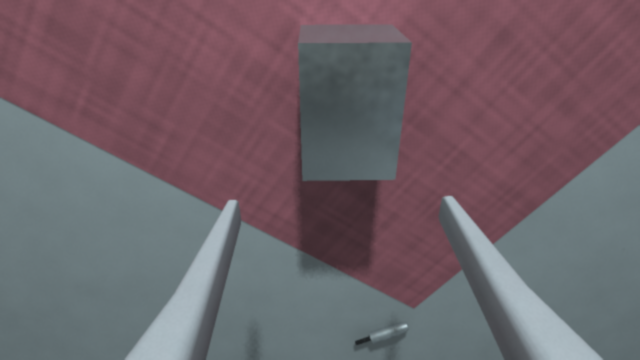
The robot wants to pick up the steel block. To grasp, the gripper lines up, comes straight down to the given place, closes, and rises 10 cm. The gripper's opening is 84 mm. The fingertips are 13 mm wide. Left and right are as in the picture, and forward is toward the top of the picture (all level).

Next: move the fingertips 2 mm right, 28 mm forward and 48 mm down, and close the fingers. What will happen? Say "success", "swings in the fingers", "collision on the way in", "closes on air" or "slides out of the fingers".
success
